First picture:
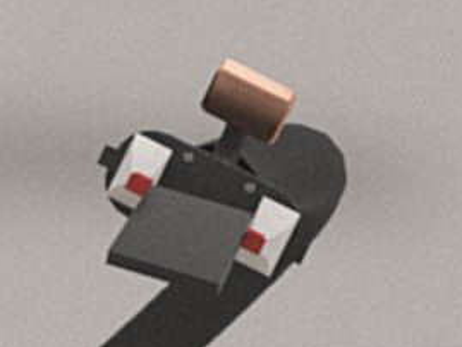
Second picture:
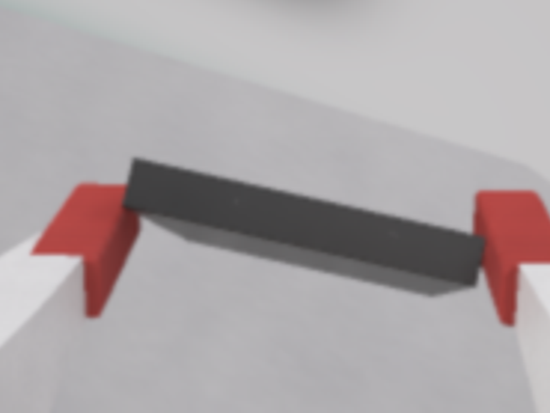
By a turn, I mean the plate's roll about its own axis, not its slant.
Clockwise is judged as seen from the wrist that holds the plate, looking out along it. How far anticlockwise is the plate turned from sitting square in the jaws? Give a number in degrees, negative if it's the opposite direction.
-12
